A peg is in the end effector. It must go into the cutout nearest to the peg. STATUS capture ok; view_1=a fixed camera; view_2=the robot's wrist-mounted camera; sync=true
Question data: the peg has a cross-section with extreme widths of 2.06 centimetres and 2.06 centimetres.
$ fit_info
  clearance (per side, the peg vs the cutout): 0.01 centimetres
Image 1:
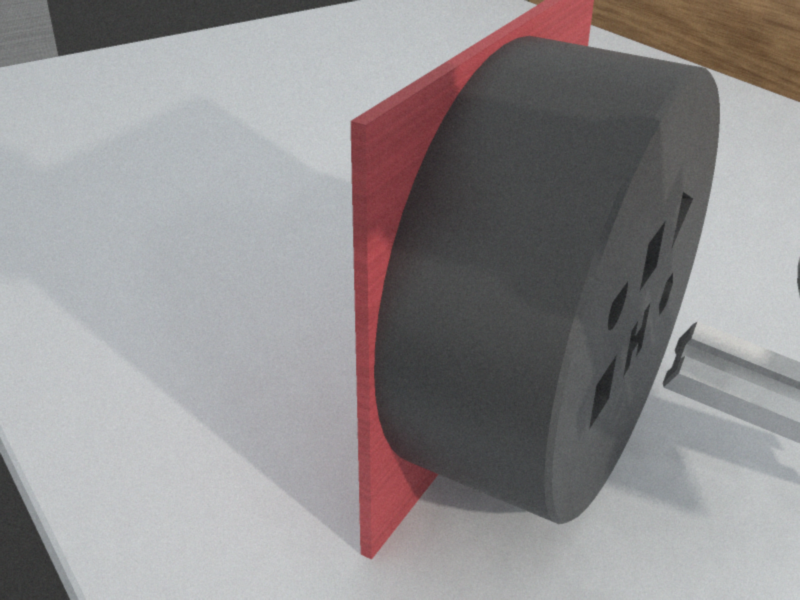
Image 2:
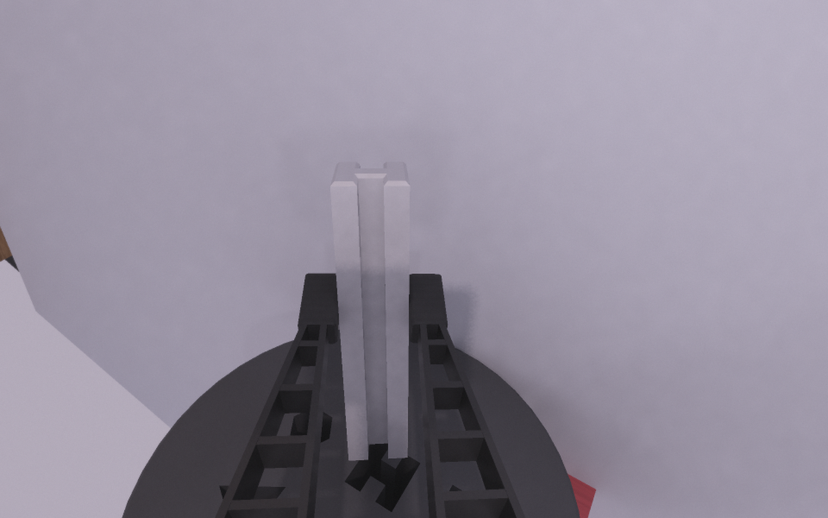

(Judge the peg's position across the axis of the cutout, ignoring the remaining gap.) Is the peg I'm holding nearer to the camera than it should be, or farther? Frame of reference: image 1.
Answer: It's farther than it should be.
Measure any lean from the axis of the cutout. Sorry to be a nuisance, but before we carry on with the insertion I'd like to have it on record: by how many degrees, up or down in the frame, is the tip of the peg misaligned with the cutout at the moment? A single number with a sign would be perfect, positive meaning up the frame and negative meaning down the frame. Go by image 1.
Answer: +4.6°
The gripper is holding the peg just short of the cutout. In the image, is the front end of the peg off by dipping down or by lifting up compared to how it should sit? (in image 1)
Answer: up
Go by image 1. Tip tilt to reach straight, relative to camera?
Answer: 16.5° away from the camera.
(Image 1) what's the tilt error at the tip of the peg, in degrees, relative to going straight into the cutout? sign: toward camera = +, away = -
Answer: +16.5°
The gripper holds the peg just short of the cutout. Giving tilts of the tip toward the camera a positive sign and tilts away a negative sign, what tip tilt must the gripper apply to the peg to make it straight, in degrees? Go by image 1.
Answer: -16.5°
